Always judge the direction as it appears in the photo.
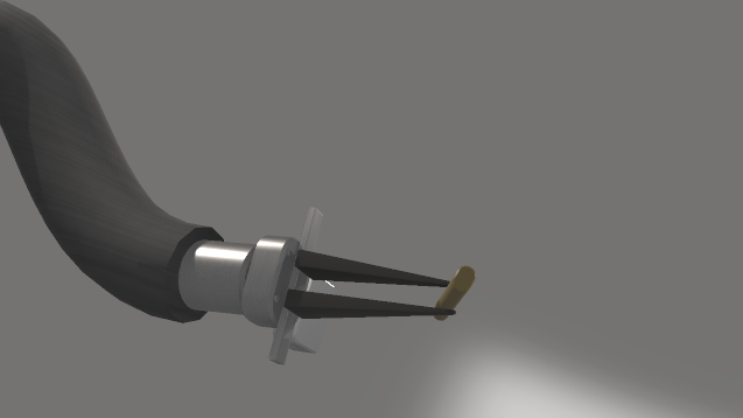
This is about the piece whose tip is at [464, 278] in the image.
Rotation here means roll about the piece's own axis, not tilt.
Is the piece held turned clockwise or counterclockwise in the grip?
clockwise

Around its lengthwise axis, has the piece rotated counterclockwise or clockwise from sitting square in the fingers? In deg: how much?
18° clockwise
